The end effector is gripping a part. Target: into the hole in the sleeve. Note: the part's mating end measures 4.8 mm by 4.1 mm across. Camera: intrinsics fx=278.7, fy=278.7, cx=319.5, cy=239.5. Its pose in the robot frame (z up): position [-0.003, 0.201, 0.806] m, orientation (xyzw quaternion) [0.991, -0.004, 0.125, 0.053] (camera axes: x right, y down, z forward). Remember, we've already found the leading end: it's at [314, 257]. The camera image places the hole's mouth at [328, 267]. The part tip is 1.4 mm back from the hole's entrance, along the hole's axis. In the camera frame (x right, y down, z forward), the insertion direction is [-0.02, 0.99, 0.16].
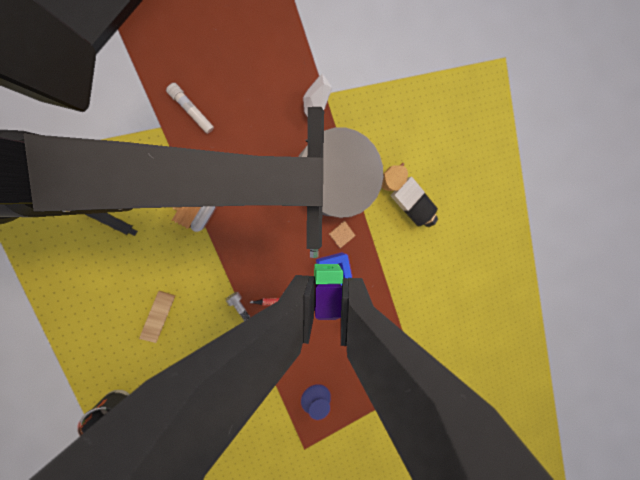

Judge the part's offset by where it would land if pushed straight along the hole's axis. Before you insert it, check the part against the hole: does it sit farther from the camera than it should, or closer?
Farther
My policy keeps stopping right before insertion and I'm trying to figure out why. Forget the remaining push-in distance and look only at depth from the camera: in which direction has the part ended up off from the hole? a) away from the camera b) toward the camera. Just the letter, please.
a
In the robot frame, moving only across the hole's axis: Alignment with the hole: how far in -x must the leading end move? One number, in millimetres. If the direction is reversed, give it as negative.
-2.9
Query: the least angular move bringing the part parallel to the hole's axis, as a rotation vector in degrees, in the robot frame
[1, 0, 0]
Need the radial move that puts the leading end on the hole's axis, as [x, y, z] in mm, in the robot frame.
[2.9, -1.0, 16.1]
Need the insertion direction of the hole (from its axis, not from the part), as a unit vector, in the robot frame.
[0.00, -1.00, -0.06]
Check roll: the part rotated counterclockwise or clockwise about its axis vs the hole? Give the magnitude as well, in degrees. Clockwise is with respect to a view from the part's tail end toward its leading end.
Unclear from this view: probably between 28 degrees clockwise and 23 degrees counterclockwise. A closer look or another angle would help.
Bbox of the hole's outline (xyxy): [322, 265, 333, 268]
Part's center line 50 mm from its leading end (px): [315, 157]
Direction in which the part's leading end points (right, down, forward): [-0.02, 0.99, 0.14]
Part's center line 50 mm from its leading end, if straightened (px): [315, 157]
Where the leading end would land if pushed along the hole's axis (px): [314, 259]
